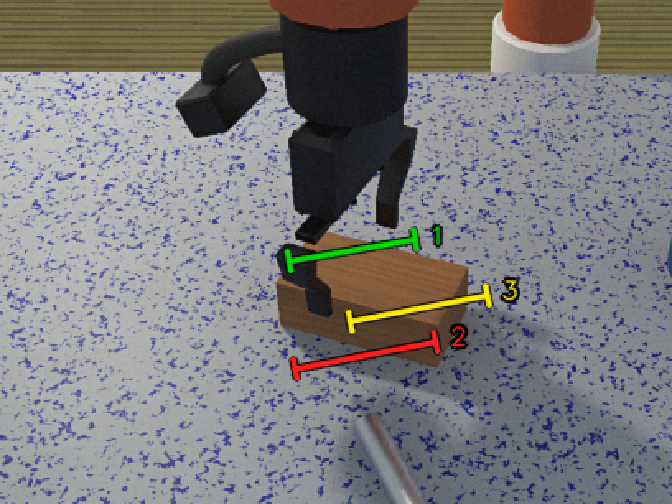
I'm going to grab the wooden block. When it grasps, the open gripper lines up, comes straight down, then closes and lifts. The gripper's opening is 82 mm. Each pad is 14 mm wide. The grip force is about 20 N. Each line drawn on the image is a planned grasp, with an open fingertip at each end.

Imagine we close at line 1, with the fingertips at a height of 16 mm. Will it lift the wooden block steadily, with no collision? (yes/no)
no
